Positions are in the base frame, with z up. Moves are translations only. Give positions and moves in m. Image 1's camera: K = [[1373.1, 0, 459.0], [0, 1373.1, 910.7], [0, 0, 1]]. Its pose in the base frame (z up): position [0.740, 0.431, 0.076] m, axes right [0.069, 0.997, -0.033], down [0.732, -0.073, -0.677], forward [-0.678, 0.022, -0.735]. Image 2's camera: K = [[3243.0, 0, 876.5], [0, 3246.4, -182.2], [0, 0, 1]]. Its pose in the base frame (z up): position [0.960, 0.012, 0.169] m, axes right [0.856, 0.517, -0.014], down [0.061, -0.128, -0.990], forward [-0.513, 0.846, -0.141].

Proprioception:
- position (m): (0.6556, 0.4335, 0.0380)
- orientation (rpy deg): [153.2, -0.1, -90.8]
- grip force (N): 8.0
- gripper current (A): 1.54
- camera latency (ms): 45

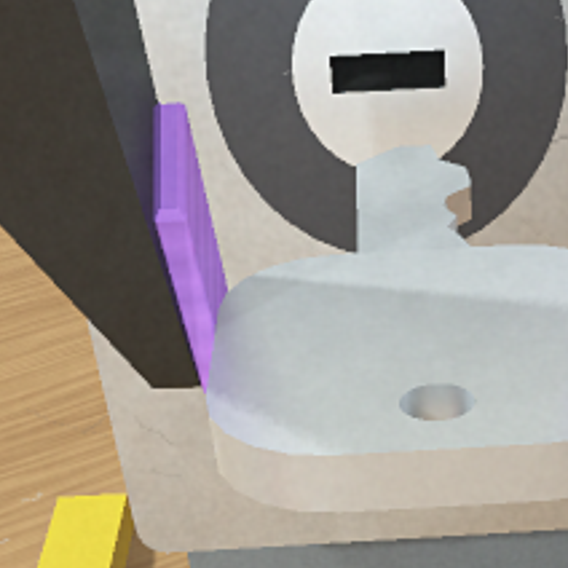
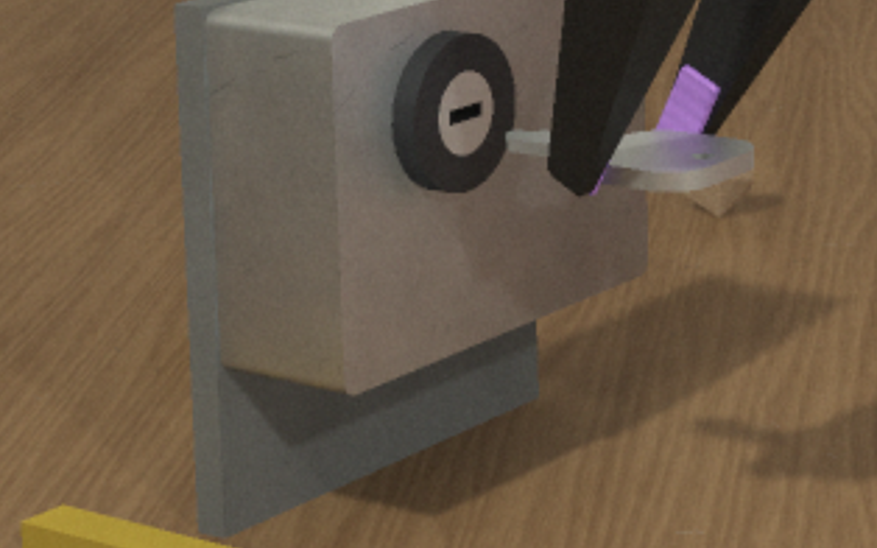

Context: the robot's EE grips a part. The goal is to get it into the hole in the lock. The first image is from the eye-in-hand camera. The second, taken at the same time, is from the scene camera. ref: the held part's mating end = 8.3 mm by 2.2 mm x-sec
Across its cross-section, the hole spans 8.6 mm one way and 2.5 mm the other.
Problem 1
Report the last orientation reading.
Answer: [153.2, -0.1, -90.8]
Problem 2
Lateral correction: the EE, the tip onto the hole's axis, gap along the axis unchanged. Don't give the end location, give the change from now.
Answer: (0.0000, -0.0015, 0.0036)
